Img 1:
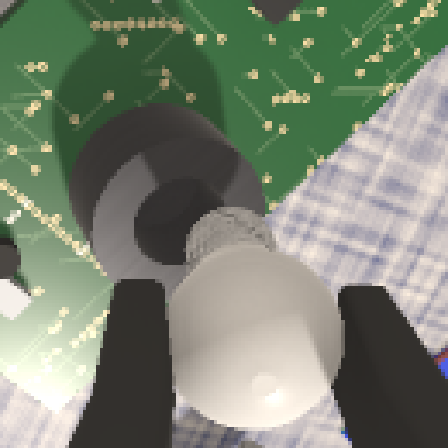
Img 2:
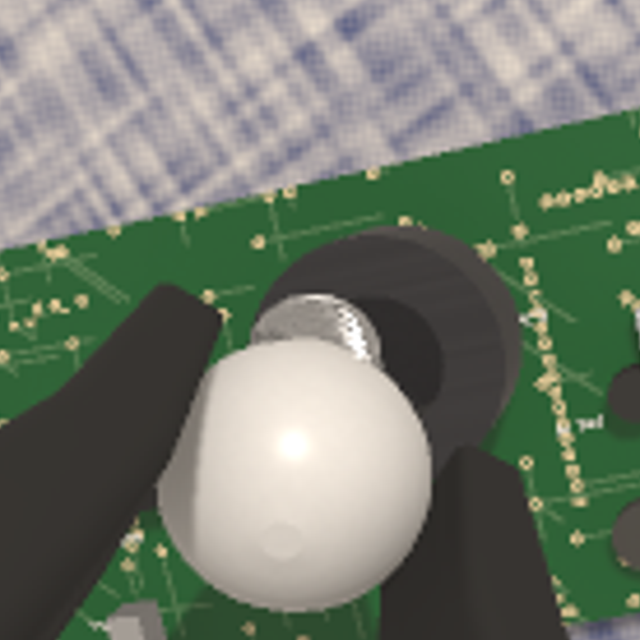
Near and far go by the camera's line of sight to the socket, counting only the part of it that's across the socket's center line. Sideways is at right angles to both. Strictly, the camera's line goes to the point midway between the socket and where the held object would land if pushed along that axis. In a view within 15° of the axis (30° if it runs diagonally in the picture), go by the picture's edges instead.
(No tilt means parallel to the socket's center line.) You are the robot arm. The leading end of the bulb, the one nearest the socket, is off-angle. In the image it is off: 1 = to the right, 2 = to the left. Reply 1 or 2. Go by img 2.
2
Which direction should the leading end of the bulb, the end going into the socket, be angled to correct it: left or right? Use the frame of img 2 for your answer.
right
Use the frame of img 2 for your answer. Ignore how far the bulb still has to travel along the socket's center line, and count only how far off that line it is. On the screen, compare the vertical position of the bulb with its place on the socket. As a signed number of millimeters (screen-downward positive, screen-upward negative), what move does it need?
+2.2 mm
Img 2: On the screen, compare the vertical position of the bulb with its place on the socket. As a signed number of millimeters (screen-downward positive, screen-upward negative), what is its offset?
-2.2 mm
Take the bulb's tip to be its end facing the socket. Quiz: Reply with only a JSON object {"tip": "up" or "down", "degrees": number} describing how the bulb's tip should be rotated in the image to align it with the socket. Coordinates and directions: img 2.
{"tip": "down", "degrees": 12}
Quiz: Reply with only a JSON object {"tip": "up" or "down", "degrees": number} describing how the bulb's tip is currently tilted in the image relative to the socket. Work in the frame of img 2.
{"tip": "up", "degrees": 12}
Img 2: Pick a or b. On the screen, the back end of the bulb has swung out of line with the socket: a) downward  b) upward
a
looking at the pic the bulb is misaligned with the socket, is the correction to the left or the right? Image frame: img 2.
to the right
